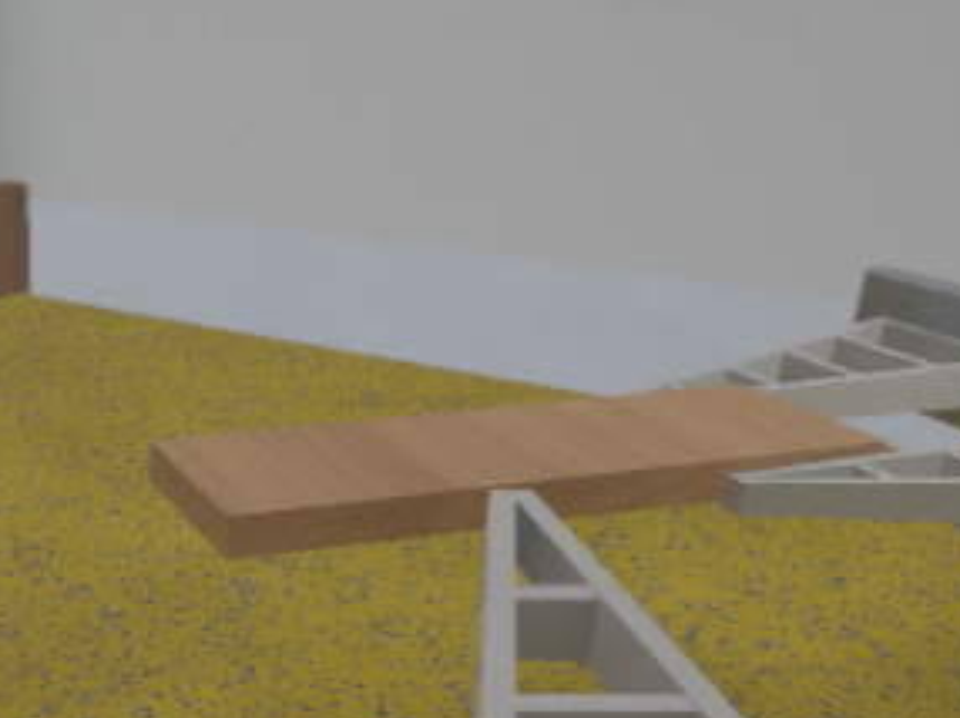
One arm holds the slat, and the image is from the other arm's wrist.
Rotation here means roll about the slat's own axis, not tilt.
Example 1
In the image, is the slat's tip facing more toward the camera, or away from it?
Toward
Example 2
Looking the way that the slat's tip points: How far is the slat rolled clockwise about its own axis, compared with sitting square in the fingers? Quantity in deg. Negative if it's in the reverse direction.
0.0
